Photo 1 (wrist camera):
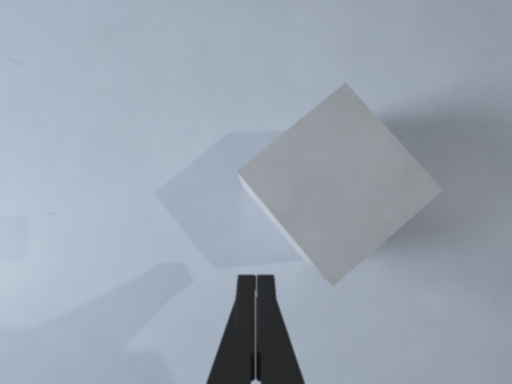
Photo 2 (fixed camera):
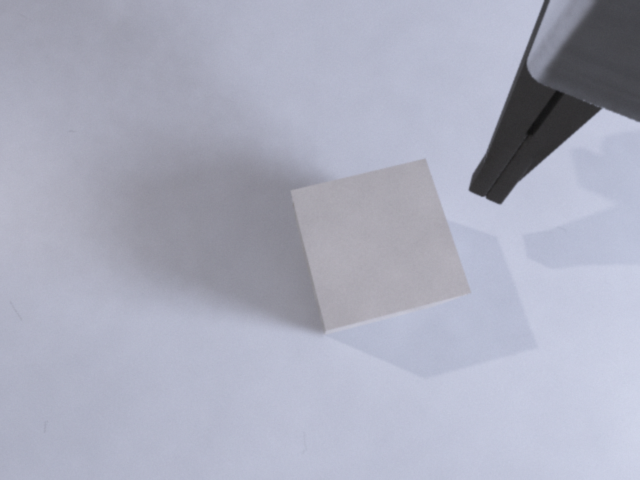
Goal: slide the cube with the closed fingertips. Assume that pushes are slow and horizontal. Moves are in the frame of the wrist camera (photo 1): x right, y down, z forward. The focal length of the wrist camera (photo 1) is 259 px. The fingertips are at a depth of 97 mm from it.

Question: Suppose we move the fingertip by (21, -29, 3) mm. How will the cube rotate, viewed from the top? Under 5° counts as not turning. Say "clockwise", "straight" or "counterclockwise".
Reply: straight

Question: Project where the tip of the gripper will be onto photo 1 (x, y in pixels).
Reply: (311, 209)

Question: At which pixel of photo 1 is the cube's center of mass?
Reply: (321, 188)

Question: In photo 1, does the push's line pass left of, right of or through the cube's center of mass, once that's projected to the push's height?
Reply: Through it
